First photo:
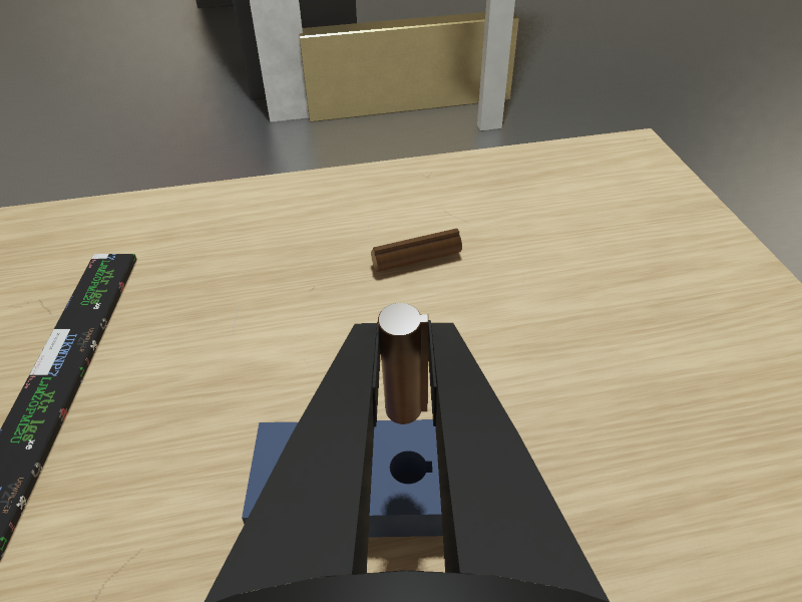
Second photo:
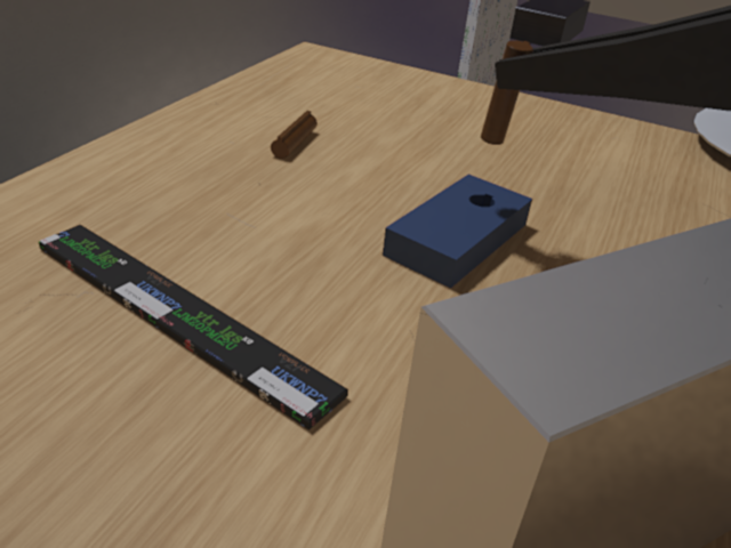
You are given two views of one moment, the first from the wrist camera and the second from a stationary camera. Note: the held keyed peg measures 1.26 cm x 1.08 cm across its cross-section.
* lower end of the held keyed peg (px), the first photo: [403, 408]
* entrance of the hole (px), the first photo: [408, 467]
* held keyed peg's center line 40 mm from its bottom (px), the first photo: [399, 325]
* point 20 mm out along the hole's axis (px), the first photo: [407, 432]
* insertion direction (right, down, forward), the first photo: [0.01, 0.72, 0.69]
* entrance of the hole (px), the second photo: [481, 200]
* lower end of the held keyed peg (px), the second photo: [491, 139]
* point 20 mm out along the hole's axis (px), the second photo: [490, 161]
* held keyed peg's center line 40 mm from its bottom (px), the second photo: [518, 51]
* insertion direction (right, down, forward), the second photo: [-0.08, 0.82, 0.57]
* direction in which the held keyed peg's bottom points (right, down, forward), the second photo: [-0.15, 0.77, 0.62]
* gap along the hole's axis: 31.1 mm
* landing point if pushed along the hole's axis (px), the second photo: [479, 201]
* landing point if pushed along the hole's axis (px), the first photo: [404, 465]
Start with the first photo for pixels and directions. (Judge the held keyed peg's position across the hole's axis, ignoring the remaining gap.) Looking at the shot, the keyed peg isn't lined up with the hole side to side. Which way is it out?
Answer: Left
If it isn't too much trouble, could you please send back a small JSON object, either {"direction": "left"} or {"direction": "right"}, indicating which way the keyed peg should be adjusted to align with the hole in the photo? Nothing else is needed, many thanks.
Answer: {"direction": "right"}
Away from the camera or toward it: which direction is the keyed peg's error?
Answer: Away from the camera.
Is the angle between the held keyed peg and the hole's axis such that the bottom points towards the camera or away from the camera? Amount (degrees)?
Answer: away, 5.4 degrees
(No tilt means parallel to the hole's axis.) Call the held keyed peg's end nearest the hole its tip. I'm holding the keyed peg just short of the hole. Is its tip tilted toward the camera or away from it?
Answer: Away from the camera.
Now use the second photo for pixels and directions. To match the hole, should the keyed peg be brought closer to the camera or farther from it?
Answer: Farther
